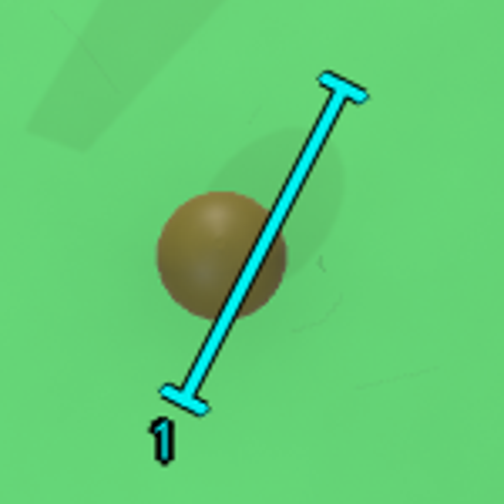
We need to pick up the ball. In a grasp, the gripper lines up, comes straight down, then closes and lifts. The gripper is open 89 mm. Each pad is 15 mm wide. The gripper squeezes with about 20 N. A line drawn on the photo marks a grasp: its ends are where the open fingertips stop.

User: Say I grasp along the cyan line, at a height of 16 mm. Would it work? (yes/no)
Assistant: yes
